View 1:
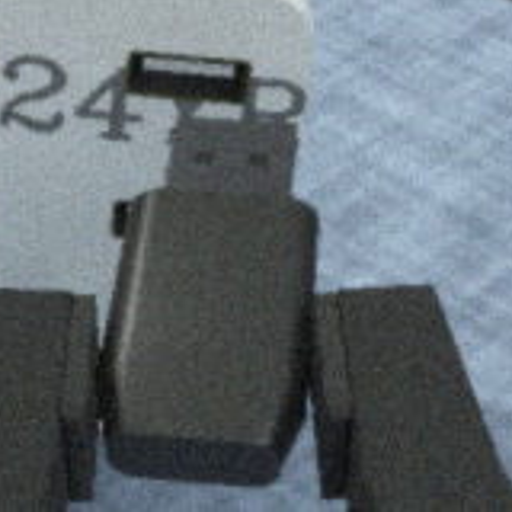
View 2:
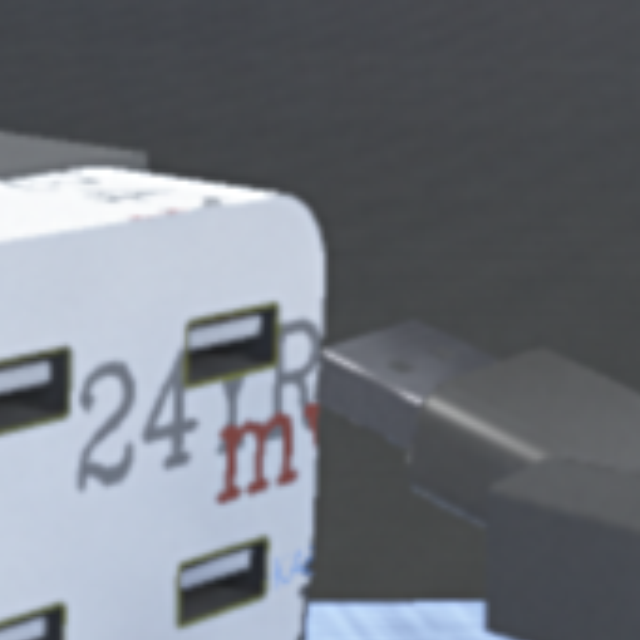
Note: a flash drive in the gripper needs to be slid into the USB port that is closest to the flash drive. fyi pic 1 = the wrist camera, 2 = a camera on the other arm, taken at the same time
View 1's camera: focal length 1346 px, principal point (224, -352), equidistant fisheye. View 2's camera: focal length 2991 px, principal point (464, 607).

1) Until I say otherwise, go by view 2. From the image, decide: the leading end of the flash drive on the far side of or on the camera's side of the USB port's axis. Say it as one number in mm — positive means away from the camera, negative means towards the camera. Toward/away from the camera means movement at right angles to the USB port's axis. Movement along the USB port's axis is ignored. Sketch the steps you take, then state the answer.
View 2: tip at (363, 358), USB port at (232, 344)
View 1: tip at (236, 133), USB port at (188, 78)
Let g be the gap along the axis, d the offset away from view 2's camera, and s the offset downward in view 2
s ≈ -0.8 mm
In view 2 it looks 10.5 mm out along the axis: 0.83 g + 0.56 d = 10.5
In view 1 it looks 4.9 mm across the axis (right is positive): 0.94 d - 0.33 s = 4.9
Solving: g = 9.3 mm, d = 4.9 mm
Final answer: 4.9
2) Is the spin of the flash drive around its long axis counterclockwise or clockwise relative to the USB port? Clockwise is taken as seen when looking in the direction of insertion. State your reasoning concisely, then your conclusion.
Across its tip, its midline runs from (358, 383) to (367, 332)
Matched to the USB port, that would run from (356, 383) to (369, 332)
So it's rolled about 7° counterclockwise
Final answer: counterclockwise
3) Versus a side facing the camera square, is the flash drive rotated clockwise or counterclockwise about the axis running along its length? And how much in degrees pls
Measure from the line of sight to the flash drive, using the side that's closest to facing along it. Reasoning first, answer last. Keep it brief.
Across its tip, its midline runs from (358, 383) to (367, 332)
Square to the camera, that would run from (350, 383) to (375, 333)
So it's rolled about 29° counterclockwise
Final answer: 29 degrees counterclockwise
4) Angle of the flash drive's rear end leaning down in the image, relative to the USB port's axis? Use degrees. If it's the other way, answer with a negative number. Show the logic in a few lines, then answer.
Tip at (363, 358)
10 mm back along its center line: (458, 406)
If it were straight, that would be at (469, 377)
The difference has a component of 30.8 px down in the image
At about 12.72 px/mm, that's 30.8 / 12.72 = 2.4 mm
Its rear end leans asin(2.4 / 10) = 14° that way, so its tip points up in the image
Final answer: 14
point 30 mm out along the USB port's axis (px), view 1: (187, 252)
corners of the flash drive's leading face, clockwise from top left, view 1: (176, 113), (297, 120), (296, 151), (178, 144)
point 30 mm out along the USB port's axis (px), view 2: (556, 403)
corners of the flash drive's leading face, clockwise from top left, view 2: (318, 348), (414, 317), (405, 367), (310, 400)
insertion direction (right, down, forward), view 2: [-0.86, -0.19, 0.48]
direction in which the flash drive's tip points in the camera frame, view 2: [-0.77, -0.42, 0.48]
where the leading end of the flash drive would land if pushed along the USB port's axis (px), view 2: (267, 341)
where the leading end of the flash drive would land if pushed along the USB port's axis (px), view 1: (234, 85)
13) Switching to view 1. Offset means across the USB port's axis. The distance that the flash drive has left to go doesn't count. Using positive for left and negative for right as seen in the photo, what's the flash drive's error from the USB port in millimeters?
-4.9 mm
